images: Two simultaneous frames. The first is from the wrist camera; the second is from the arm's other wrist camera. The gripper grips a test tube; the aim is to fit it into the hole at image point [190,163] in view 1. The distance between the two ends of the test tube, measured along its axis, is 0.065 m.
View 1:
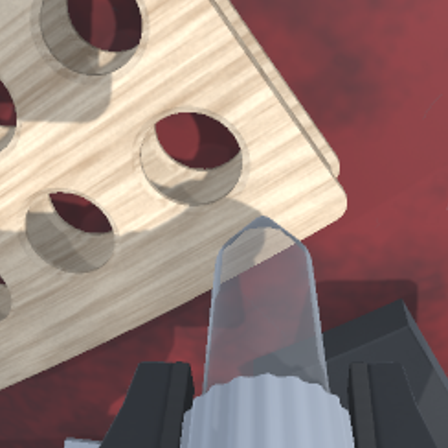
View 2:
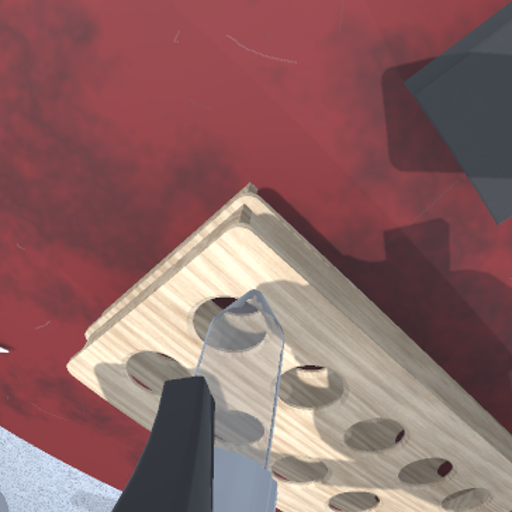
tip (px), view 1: (263, 225)
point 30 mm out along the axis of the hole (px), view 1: (165, 248)
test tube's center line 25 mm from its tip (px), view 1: (264, 306)
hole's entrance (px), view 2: (228, 328)
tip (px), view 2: (254, 296)
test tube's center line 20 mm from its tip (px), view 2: (242, 354)
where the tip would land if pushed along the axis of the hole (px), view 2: (257, 283)
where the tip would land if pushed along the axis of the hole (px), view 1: (263, 211)
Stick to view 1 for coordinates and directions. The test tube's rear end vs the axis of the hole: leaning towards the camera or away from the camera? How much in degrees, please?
0°
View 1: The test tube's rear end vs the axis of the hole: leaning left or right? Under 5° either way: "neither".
neither
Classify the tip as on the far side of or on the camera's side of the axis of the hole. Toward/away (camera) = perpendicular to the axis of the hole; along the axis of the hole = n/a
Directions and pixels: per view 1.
far side
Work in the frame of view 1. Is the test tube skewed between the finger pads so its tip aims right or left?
left
